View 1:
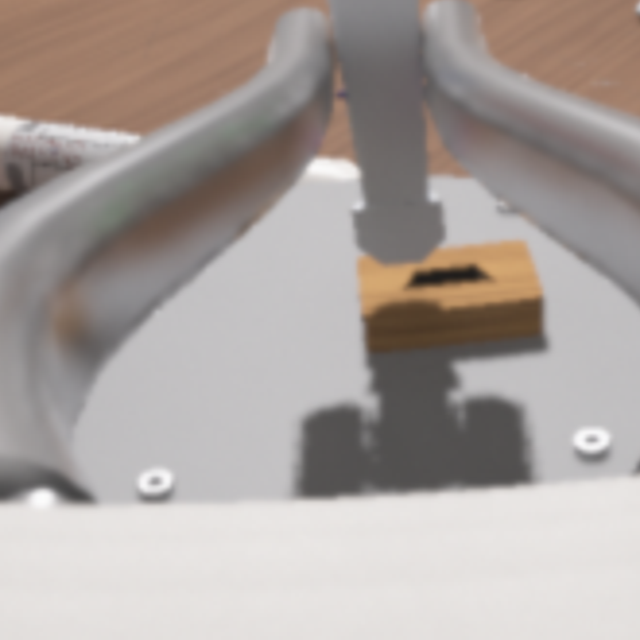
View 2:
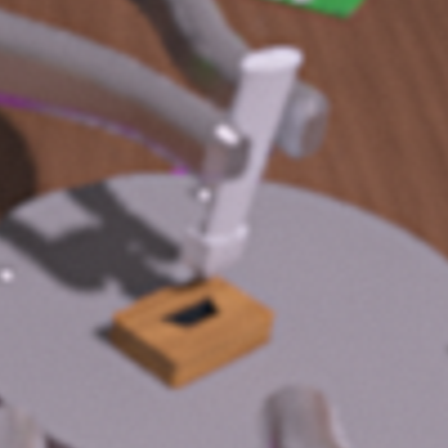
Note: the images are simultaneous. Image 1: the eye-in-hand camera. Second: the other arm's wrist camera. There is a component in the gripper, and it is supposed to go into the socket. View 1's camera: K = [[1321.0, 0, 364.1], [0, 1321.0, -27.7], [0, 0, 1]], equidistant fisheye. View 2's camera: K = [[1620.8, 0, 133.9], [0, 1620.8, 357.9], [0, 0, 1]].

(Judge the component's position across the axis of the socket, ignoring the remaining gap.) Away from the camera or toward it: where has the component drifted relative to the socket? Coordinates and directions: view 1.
Toward it

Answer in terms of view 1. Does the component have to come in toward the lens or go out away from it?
out

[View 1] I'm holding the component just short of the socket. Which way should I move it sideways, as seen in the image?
Right.

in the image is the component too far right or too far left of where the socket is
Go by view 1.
too far left

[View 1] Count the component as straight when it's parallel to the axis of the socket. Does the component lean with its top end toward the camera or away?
away

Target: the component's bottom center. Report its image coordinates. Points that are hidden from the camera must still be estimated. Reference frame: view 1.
[404, 262]

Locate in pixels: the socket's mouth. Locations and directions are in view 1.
[447, 276]

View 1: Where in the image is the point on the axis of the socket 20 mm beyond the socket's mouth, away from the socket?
[438, 141]

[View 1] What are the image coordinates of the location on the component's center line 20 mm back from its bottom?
[387, 117]

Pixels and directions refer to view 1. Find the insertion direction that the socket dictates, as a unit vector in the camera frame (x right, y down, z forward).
[0.08, 0.96, 0.28]

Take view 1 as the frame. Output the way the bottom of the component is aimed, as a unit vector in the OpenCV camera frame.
[0.12, 0.98, 0.17]

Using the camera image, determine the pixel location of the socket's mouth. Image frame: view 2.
[194, 314]

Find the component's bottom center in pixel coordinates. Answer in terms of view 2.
[209, 273]

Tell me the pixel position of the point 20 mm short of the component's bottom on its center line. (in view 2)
[237, 175]

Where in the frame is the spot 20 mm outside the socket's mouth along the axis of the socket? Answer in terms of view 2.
[209, 211]

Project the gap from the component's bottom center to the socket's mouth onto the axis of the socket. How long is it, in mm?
4 mm

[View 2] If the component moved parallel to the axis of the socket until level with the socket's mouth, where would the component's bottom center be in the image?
[205, 295]

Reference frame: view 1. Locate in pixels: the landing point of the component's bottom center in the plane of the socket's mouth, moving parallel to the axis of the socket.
[406, 291]

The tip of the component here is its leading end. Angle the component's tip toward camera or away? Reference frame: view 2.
toward
